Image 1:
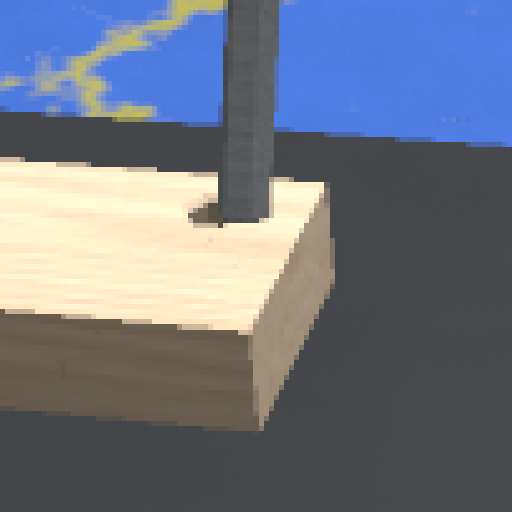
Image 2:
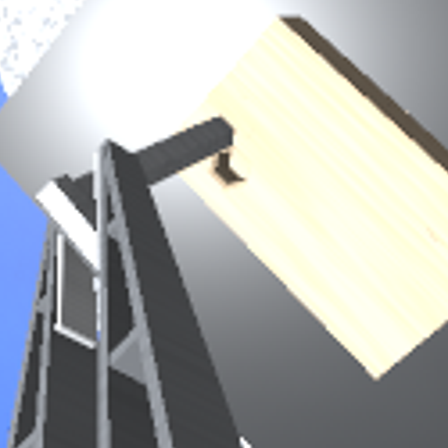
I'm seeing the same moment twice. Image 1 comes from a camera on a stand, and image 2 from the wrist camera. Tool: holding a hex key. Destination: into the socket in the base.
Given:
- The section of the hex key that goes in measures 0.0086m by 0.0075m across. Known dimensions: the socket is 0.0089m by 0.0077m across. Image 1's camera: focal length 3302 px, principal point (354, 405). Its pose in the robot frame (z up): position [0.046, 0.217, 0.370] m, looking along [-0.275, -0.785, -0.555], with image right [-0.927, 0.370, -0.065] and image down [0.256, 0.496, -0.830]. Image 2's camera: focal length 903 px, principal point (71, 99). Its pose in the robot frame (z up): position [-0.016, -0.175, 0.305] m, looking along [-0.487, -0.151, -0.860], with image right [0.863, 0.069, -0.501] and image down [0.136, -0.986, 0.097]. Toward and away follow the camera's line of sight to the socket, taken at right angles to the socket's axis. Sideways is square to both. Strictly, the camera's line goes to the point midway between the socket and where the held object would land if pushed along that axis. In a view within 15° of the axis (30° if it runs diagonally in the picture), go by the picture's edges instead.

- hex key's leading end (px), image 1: (243, 217)
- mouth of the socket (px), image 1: (213, 210)
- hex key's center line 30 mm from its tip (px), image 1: (251, 30)
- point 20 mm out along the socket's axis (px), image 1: (201, 99)
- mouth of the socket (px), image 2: (230, 167)
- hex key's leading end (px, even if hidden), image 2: (221, 132)
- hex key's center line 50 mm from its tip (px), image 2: (80, 198)
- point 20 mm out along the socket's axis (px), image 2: (198, 182)
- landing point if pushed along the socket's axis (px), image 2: (225, 130)
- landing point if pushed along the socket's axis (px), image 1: (244, 231)

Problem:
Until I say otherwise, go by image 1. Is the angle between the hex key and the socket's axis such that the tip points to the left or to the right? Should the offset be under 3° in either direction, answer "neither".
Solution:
left

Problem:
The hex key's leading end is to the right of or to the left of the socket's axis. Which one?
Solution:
right

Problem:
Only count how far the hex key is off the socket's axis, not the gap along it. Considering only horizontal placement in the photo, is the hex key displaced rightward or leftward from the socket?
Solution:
It's displaced rightward.

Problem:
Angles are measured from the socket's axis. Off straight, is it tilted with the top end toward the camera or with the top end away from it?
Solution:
Top away

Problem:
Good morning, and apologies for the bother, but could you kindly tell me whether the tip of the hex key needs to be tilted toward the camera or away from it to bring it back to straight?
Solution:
Away

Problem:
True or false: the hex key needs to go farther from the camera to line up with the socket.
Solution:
True

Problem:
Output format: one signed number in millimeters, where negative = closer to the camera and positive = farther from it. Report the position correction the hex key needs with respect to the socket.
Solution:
8

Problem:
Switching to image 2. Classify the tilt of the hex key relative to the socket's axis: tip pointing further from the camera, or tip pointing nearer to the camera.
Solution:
nearer

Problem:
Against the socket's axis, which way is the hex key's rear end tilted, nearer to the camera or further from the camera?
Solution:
further

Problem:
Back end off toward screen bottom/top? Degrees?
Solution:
Toward screen bottom, 3°
